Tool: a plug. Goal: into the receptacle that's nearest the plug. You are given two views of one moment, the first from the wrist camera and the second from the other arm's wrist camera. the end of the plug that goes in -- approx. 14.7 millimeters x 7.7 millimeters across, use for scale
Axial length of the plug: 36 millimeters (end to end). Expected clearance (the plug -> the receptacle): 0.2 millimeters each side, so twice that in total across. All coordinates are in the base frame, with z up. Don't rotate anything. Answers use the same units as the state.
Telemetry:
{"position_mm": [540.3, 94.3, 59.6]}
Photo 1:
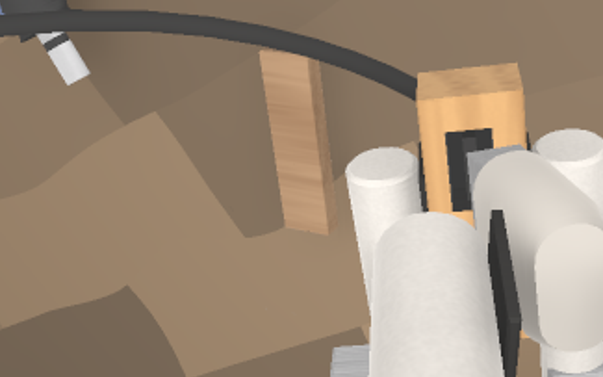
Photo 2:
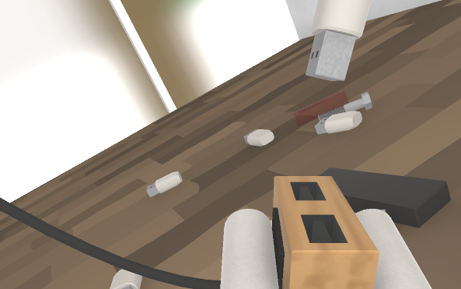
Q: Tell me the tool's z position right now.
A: 59.6 mm

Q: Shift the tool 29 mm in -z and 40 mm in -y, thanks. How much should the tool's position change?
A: [0.0, -40.0, -29.0]
